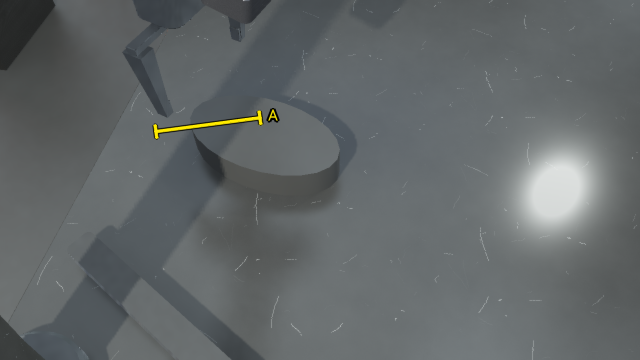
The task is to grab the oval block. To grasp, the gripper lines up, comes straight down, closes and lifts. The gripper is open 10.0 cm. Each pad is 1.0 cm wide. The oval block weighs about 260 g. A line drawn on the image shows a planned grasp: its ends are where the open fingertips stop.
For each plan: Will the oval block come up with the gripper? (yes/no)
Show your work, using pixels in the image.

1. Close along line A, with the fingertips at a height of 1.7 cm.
Open fingertips: [155, 131] and [259, 117]
Way in: a finger hits the oval block at [260, 111].
Answer: no
